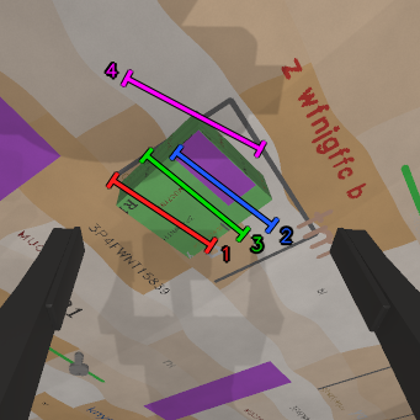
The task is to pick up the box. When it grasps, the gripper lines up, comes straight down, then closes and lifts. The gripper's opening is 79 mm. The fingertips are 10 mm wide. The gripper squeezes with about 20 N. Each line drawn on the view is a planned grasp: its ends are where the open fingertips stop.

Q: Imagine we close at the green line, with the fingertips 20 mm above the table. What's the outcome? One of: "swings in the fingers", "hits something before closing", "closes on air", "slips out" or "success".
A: success
